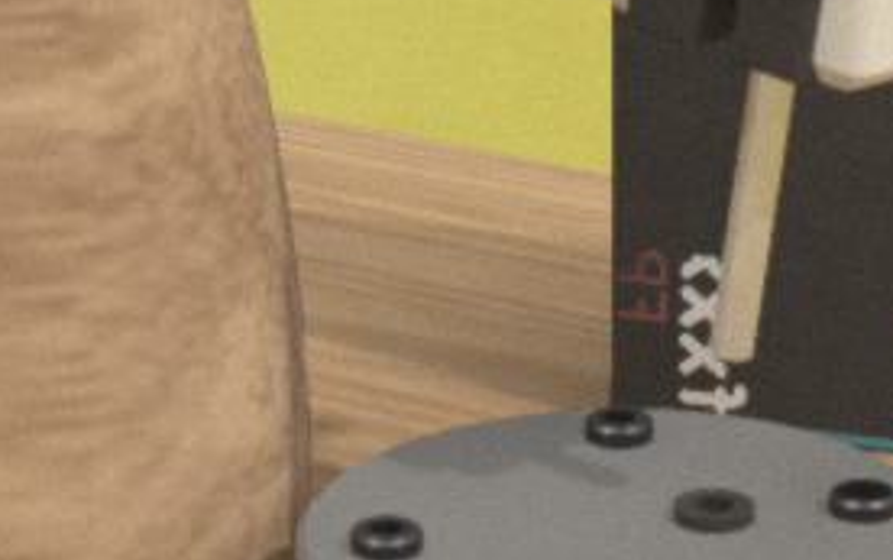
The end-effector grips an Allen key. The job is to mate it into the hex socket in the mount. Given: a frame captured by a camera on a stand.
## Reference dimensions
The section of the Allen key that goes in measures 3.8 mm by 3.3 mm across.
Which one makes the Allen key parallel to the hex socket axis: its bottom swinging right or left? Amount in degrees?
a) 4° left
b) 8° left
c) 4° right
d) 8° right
d

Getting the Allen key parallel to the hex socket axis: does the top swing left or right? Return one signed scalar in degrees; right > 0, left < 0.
-8

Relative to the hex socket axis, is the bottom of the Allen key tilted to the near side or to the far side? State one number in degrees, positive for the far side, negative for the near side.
-2

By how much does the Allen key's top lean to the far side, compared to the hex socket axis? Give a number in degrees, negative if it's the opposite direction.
+2

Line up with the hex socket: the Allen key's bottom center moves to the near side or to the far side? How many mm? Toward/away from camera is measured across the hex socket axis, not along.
2 mm to the near side

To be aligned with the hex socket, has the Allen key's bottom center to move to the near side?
yes

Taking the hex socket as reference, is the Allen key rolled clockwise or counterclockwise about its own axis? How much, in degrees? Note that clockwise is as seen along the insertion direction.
Unclear from this view: probably between 27° clockwise and 8° counterclockwise. I'd look again from closer, or from another side.
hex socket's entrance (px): (713, 504)
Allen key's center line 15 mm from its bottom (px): (754, 195)
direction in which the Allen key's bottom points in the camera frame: [-0.16, 0.91, 0.38]
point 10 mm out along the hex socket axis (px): (715, 400)
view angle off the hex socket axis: 67°

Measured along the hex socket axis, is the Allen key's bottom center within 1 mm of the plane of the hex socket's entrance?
no
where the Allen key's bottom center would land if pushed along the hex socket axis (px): (727, 497)
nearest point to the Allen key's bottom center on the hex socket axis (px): (715, 362)
